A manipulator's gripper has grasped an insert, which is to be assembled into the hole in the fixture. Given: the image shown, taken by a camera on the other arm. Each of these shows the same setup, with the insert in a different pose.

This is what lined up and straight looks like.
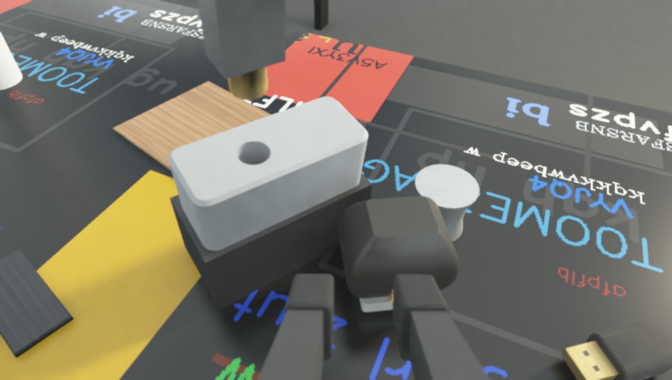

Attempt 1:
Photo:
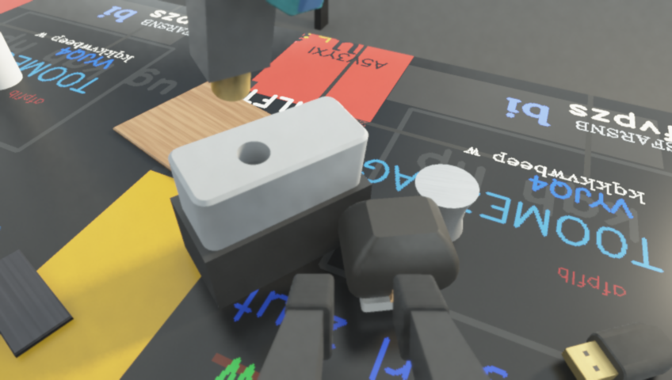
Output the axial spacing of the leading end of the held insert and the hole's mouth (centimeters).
2.55
